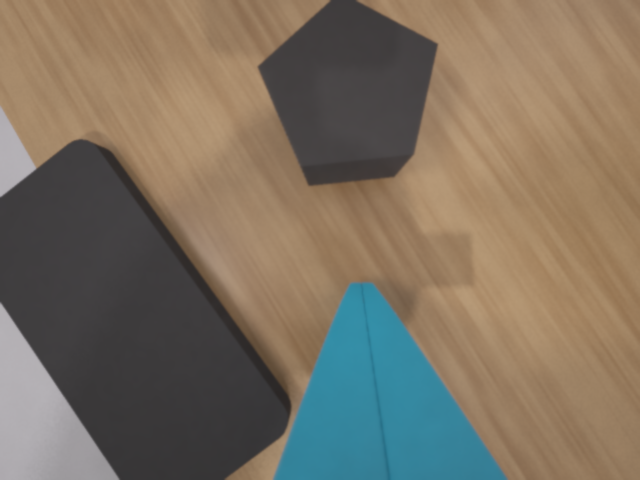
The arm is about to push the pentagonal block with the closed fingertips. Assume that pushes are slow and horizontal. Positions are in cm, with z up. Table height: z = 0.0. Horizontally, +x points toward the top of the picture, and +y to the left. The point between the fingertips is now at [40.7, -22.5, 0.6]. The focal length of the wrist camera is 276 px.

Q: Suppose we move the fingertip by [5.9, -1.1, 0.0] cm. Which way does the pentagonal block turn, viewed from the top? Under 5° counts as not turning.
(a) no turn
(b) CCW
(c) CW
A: b

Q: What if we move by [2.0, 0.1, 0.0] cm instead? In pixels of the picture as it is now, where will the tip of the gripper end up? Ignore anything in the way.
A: [358, 232]

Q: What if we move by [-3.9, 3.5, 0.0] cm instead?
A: [266, 392]

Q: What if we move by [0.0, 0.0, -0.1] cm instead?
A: [360, 286]
